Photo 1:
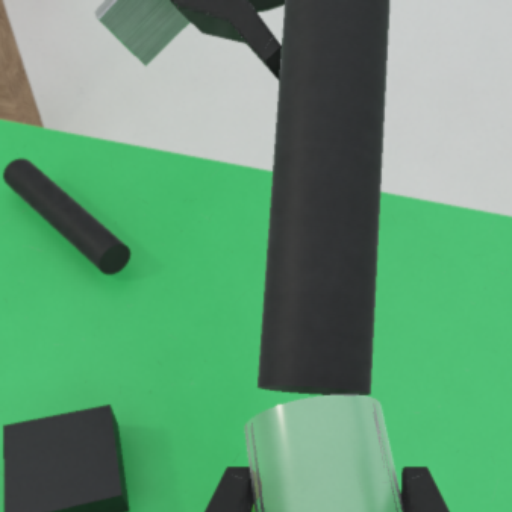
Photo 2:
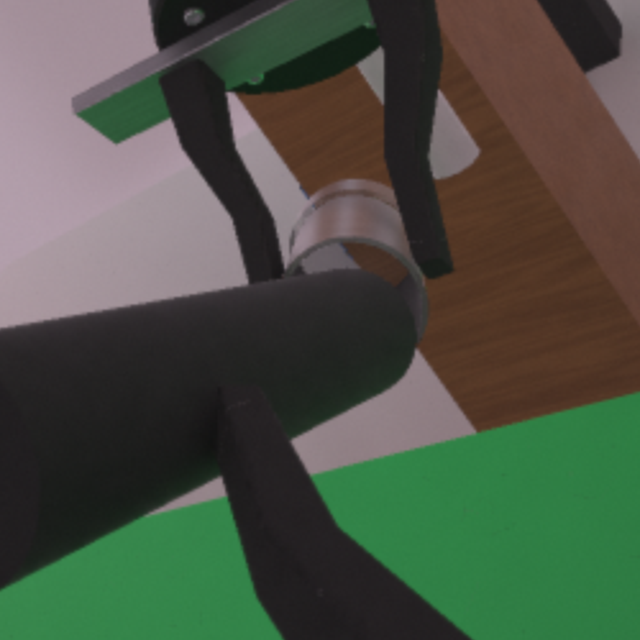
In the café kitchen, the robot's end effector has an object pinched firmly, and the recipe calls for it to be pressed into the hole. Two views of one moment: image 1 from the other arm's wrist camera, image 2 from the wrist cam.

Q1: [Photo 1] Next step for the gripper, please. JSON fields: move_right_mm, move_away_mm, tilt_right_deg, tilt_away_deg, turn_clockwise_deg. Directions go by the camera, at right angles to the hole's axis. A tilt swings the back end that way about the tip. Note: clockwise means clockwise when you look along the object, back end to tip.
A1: {"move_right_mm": -1.2, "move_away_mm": -2.8, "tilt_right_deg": -13, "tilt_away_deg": 15, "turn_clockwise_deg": 0}
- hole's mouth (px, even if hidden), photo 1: (313, 419)
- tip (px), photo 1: (314, 391)
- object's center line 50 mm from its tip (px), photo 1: (327, 172)
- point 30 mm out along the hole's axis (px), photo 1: (291, 294)
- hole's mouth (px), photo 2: (351, 307)
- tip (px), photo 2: (350, 332)
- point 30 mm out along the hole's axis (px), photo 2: (348, 353)
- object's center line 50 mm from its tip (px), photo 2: (237, 370)
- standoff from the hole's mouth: 7.1 mm
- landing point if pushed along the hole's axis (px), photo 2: (351, 322)
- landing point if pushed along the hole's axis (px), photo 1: (319, 421)
